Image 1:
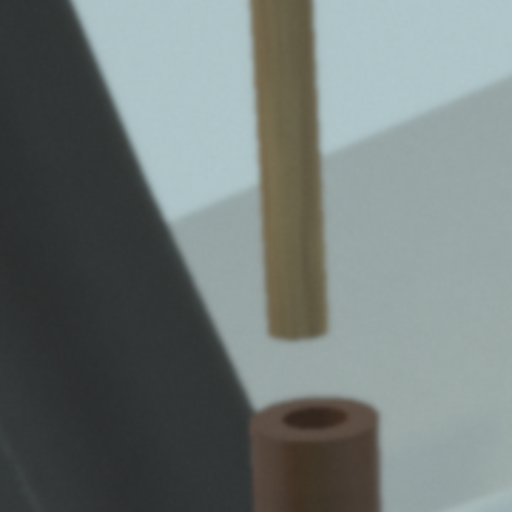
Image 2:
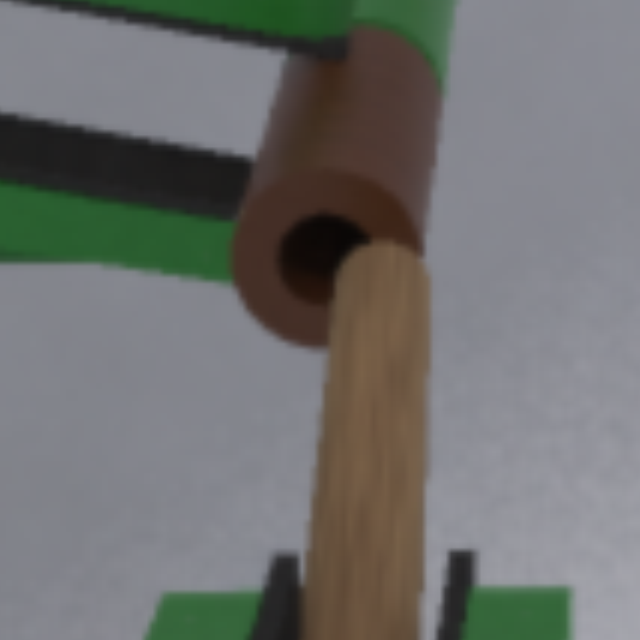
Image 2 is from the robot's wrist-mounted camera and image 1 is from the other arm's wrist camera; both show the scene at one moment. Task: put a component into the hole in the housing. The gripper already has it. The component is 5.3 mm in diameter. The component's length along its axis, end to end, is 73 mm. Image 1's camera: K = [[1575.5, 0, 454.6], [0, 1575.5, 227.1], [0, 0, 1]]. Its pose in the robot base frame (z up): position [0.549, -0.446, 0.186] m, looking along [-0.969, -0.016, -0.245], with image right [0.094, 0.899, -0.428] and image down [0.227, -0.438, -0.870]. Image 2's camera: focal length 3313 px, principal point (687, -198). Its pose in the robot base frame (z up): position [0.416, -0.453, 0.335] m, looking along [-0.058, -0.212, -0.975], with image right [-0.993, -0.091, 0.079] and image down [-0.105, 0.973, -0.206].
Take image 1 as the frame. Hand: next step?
Shift the component 1.1 mm right and 3.5 mm closer to the camera. Then slide it straight in.
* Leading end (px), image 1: (298, 332)
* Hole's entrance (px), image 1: (315, 417)
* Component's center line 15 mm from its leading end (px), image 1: (289, 160)
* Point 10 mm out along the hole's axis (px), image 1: (310, 304)
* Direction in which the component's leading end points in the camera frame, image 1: [0.03, 0.98, 0.20]
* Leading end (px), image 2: (383, 288)
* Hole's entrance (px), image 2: (326, 260)
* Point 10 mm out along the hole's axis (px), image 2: (312, 325)
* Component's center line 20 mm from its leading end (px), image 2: (373, 431)
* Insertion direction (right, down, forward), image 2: [-0.03, -0.22, 0.98]
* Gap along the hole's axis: 6.6 mm
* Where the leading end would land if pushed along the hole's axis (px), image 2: (389, 246)
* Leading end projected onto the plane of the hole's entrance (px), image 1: (301, 404)

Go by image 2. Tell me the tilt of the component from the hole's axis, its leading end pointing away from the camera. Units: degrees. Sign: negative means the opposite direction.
+0.8

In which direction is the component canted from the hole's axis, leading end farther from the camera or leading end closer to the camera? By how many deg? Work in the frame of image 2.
0.8° farther
